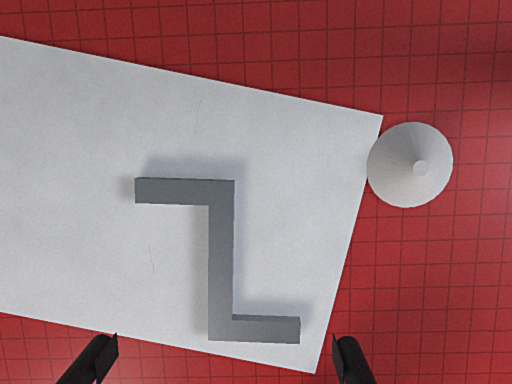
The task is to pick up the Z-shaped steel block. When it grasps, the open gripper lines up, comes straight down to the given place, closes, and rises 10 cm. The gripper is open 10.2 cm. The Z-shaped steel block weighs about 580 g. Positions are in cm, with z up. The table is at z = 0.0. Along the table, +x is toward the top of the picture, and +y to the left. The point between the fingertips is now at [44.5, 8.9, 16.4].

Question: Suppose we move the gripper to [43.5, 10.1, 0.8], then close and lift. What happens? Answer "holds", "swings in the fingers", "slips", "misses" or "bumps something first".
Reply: holds

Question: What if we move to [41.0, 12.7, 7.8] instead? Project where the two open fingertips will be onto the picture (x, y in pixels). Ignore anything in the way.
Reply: [121, 312] and [255, 313]

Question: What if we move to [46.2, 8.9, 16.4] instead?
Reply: [115, 310] and [333, 311]
